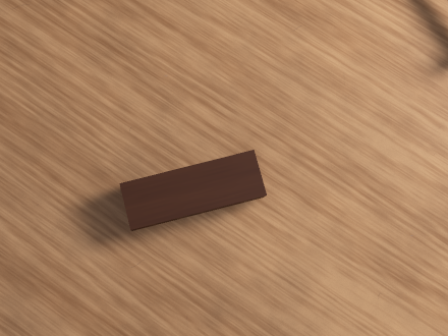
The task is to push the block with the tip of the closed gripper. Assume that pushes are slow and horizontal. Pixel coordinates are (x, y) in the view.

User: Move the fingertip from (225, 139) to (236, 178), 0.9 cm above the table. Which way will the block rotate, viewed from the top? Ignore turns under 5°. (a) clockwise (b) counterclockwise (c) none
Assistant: a
